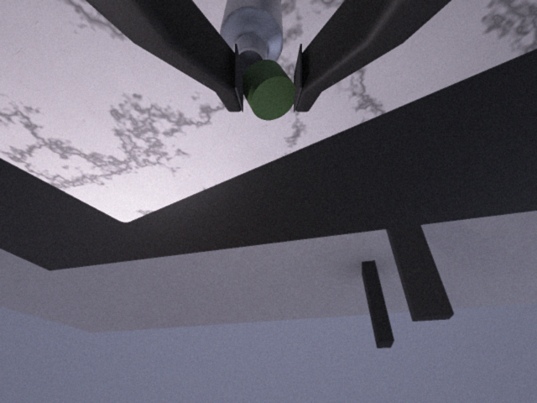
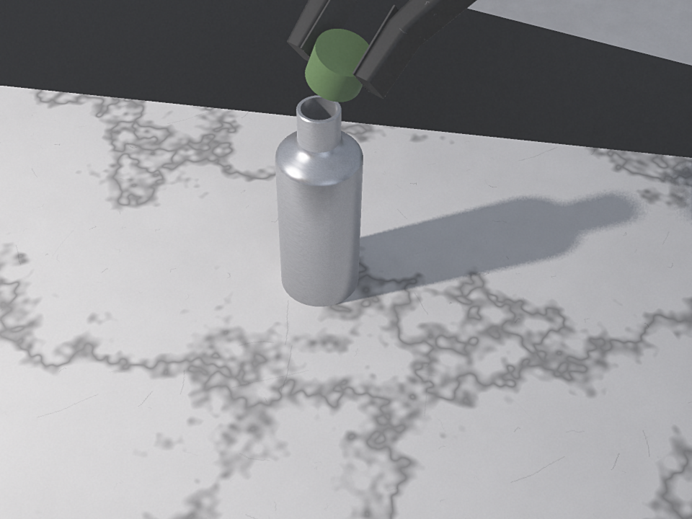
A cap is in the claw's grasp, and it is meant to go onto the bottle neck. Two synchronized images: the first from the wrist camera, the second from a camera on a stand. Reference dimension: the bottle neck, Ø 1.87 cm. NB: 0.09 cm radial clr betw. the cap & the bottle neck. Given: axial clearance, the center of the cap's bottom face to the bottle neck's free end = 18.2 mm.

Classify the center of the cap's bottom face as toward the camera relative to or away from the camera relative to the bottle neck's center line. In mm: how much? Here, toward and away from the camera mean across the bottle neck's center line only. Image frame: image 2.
toward, 4 mm

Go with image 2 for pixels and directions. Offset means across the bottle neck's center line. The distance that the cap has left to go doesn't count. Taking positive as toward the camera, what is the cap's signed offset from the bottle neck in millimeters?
+4 mm

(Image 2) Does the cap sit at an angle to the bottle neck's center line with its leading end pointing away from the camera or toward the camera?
away

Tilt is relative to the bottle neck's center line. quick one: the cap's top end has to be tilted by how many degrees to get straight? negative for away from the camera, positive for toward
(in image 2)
-14°

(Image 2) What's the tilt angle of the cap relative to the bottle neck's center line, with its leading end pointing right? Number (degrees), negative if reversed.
-15

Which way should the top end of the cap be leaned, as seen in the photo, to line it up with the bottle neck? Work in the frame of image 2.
Left

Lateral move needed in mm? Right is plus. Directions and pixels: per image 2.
-6 mm

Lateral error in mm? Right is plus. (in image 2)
6 mm
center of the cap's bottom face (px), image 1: (262, 82)
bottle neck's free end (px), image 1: (249, 64)
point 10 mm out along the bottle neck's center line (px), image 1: (249, 74)
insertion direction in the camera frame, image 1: [0.00, -0.80, 0.60]
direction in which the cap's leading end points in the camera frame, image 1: [-0.35, -0.76, 0.55]
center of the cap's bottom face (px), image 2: (333, 78)
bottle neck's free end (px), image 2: (318, 108)
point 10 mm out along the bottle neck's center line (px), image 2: (318, 88)
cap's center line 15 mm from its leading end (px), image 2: (343, 54)
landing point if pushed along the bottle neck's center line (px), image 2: (333, 115)
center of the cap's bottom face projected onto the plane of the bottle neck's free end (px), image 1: (263, 63)

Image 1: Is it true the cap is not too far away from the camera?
Yes

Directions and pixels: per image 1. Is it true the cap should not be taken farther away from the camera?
No
